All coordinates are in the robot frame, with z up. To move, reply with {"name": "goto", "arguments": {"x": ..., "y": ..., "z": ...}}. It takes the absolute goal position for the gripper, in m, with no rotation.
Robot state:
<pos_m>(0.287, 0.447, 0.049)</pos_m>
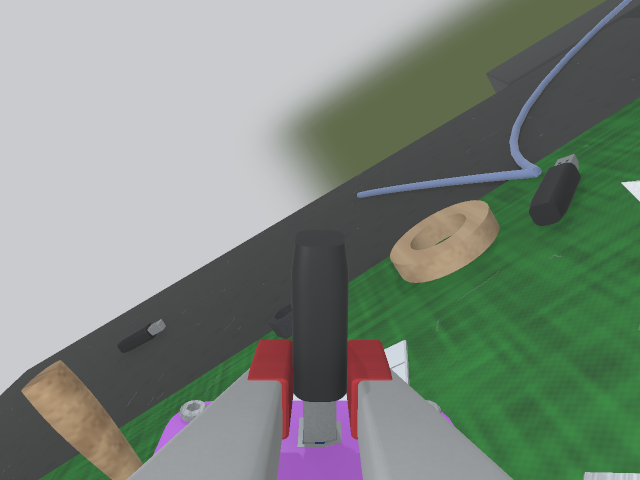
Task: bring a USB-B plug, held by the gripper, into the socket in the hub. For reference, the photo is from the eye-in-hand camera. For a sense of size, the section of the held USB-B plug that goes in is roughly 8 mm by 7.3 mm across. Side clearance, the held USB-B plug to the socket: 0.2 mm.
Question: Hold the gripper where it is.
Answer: {"name": "goto", "arguments": {"x": 0.287, "y": 0.447, "z": 0.049}}
